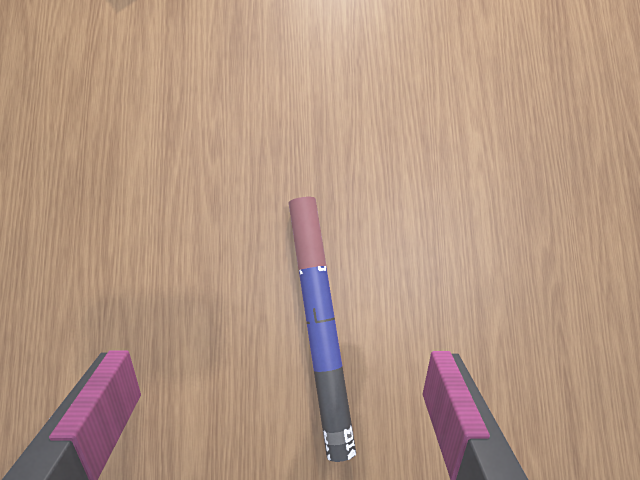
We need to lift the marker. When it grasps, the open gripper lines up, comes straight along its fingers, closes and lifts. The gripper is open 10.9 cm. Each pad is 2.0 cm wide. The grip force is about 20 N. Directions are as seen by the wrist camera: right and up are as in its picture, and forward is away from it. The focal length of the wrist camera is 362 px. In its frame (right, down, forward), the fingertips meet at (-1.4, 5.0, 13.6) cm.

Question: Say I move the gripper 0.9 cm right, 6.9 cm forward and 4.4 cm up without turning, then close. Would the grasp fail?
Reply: No.
